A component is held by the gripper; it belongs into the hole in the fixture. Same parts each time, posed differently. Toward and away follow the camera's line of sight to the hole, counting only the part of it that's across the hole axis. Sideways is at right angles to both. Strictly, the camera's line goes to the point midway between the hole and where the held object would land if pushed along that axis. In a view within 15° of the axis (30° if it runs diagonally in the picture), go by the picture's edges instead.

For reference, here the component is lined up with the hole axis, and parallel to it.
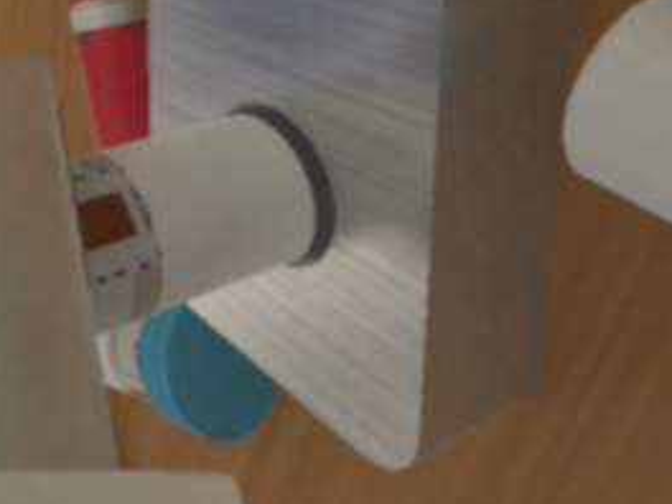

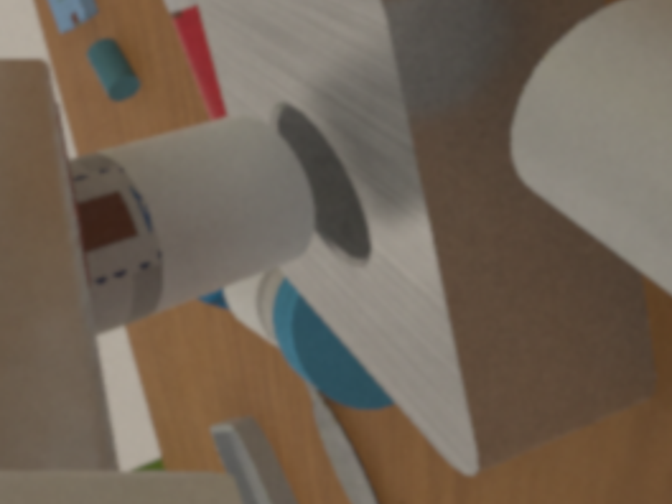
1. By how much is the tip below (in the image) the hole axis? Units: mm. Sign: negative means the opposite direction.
-3

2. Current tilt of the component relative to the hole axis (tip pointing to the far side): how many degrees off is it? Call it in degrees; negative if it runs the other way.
22

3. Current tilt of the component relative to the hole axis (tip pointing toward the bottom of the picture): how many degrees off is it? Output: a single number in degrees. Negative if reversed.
2
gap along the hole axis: 8 mm

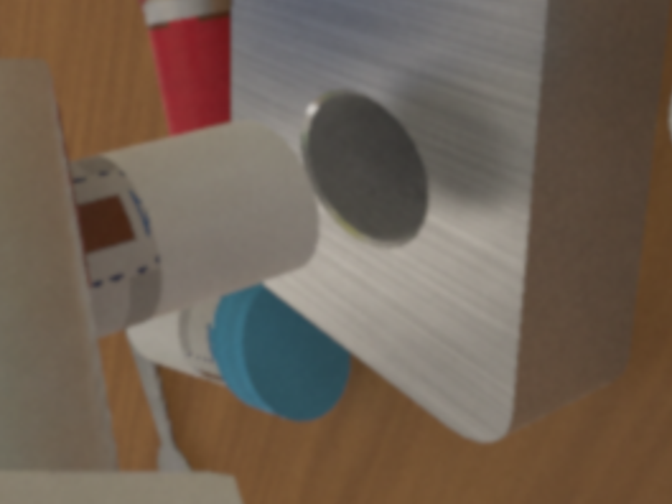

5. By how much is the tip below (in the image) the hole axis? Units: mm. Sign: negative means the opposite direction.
0

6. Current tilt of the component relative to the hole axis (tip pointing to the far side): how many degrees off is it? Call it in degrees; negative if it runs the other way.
0

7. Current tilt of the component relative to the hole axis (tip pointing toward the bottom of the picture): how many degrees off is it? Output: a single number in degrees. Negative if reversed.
0
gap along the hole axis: 20 mm

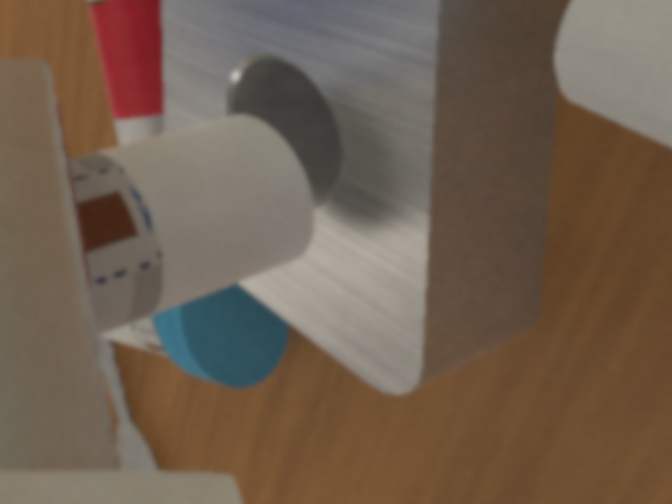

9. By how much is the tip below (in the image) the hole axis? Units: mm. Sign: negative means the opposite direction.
8

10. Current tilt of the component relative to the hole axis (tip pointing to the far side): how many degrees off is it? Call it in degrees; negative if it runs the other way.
1

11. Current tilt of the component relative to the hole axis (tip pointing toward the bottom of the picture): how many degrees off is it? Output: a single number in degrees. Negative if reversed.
0
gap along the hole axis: 9 mm

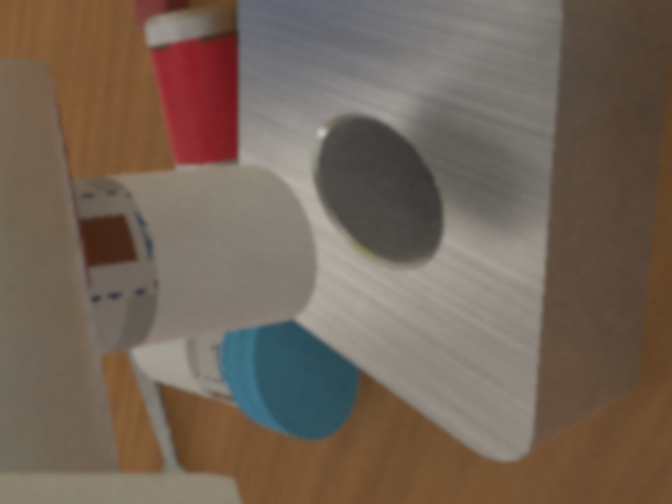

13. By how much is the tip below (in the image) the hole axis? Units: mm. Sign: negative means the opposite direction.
2

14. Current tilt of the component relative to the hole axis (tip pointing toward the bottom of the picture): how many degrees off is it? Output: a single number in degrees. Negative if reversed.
9
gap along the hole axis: 24 mm

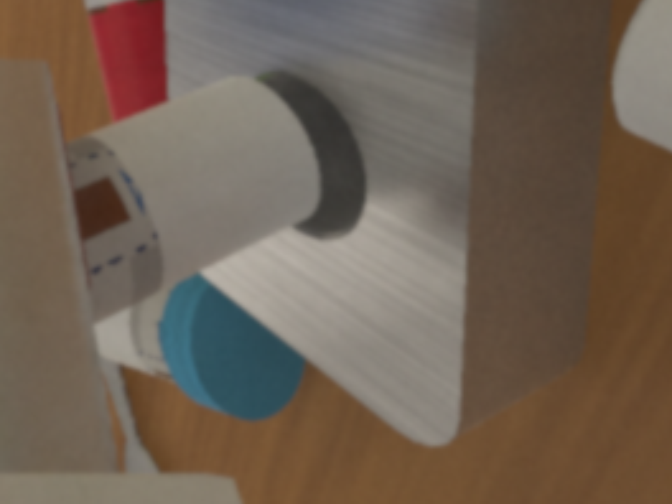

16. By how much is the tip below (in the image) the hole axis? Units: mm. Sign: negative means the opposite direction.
-3

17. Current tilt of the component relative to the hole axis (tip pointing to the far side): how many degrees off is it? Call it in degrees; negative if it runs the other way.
-5

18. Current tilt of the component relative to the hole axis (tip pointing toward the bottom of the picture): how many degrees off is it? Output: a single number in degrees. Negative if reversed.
-5
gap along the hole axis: 4 mm
